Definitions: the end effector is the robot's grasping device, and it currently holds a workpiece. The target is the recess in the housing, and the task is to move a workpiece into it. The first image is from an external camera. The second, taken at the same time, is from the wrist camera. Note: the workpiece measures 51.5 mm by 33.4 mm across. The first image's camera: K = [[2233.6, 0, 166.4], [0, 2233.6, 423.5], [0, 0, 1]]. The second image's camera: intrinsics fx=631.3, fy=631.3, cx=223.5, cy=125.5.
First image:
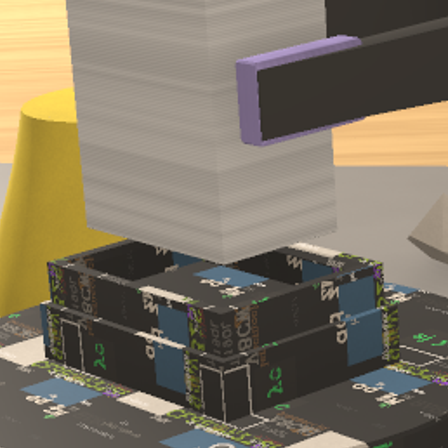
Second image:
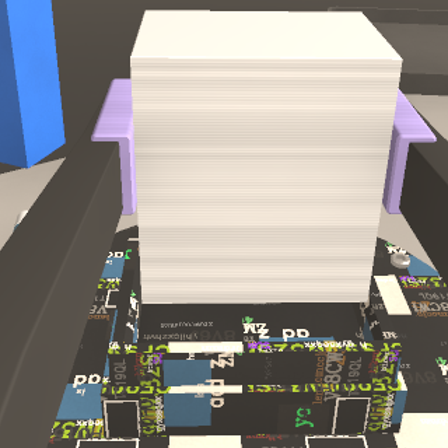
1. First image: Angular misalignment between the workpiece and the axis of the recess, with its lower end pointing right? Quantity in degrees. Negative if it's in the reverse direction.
0
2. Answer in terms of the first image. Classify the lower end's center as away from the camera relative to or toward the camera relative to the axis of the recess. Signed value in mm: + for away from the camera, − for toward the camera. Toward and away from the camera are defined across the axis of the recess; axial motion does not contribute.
0.2
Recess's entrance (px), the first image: (211, 262)
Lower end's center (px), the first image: (209, 229)
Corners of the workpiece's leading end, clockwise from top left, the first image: (87, 228), (197, 197), (337, 231), (224, 265)
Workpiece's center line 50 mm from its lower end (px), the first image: (193, 14)
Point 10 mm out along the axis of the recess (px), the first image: (207, 221)
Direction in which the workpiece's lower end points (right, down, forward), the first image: [0.08, 0.94, 0.34]
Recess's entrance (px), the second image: (249, 282)
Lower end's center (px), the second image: (250, 258)
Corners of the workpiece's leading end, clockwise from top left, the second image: (152, 221), (338, 221), (367, 302), (141, 304)
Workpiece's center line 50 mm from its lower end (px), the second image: (258, 71)
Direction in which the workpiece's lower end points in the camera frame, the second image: [-0.02, 0.91, 0.42]
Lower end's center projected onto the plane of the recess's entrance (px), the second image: (249, 283)
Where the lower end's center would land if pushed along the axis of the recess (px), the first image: (212, 262)
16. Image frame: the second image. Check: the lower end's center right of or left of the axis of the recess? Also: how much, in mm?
0.0 mm
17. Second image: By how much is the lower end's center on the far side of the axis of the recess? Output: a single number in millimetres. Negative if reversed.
-0.4
